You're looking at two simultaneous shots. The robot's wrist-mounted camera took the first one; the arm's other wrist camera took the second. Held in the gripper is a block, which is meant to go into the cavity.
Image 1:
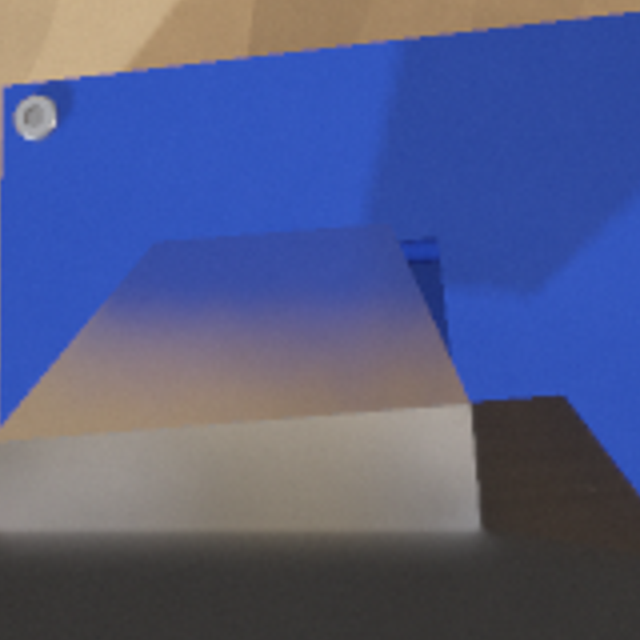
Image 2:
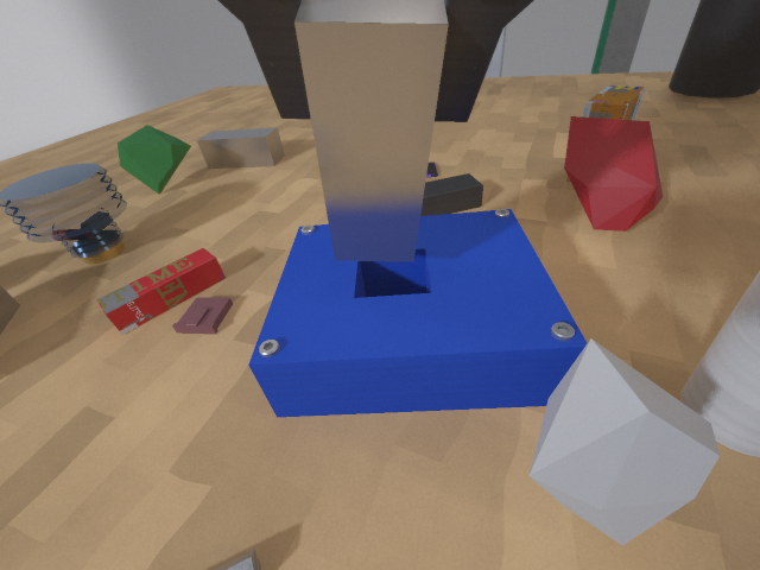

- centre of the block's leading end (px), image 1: (281, 351)
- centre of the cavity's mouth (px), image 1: (340, 359)
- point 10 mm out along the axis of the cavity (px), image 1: (330, 355)
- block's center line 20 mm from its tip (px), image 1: (275, 403)
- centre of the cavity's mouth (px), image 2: (392, 271)
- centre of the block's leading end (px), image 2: (375, 231)
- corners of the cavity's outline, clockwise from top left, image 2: (358, 253), (425, 248), (431, 292), (353, 298)
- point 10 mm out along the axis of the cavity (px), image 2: (389, 250)
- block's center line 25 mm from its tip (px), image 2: (375, 175)
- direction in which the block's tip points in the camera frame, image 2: [-0.01, 0.54, 0.84]
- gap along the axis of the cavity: 18.3 mm
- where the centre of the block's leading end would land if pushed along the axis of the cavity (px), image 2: (380, 271)
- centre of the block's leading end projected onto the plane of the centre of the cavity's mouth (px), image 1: (304, 358)

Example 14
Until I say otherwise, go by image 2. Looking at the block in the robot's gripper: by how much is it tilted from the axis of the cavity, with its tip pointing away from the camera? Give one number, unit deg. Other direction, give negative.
18

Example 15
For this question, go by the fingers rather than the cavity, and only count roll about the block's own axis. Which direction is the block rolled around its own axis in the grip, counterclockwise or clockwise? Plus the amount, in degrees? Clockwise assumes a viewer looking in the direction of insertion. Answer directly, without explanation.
0°

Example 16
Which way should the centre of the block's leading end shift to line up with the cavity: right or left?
right

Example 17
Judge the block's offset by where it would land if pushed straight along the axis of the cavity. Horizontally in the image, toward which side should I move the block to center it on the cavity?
The right.

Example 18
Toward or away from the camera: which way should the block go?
Toward the camera

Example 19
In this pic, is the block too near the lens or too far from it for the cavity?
Too far

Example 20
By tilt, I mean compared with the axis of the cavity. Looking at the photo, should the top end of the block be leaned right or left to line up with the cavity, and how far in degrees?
Left, 5°

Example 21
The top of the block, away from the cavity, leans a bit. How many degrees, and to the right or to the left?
5° to the right
